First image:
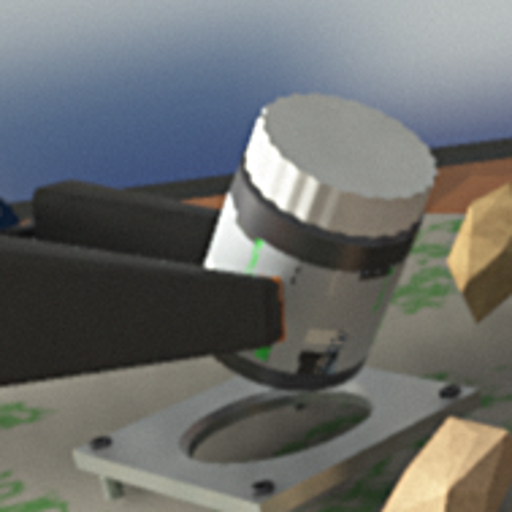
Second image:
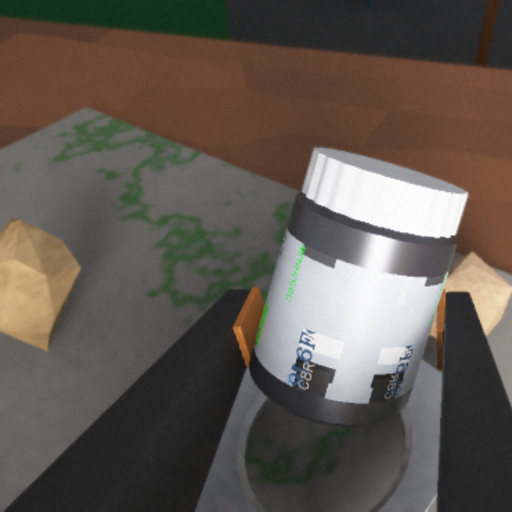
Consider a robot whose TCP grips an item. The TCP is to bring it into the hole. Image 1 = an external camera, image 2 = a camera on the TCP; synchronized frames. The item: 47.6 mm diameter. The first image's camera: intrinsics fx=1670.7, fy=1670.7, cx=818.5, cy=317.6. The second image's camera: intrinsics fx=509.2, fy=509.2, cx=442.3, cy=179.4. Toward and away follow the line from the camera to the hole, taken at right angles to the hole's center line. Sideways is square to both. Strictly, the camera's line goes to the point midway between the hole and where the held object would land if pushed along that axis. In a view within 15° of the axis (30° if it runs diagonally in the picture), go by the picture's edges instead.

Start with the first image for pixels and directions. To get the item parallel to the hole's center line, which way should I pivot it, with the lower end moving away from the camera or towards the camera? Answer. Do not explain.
Towards
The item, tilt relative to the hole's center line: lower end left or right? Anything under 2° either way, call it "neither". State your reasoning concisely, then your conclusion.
Lower end at (278, 337)
50 mm back along its center line: (332, 191)
If it were straight, that would be at (233, 161)
The difference has a component of 87.2 px right
At about 4.01 px/mm, that's 87.2 / 4.01 = 21.7 mm
Its rear end leans asin(21.7 / 50) = 26° that way, so its lower end points left
So: Left
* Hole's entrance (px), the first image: (279, 420)
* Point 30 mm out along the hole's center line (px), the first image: (253, 320)
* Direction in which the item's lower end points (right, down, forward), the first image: [-0.44, 0.76, 0.48]
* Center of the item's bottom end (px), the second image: (330, 380)
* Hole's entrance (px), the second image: (327, 435)
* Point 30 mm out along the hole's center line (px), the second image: (327, 387)
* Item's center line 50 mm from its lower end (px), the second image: (377, 220)
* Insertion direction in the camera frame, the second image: [-0.14, 0.76, 0.63]
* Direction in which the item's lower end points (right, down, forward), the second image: [-0.29, 0.95, 0.08]
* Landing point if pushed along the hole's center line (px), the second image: (330, 418)
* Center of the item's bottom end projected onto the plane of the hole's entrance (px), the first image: (298, 418)
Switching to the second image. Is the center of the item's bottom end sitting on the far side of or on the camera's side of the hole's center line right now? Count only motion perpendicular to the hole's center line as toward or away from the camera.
Far side
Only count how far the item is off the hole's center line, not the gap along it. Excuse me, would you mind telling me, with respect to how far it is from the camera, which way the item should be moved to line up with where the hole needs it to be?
Nearer the camera
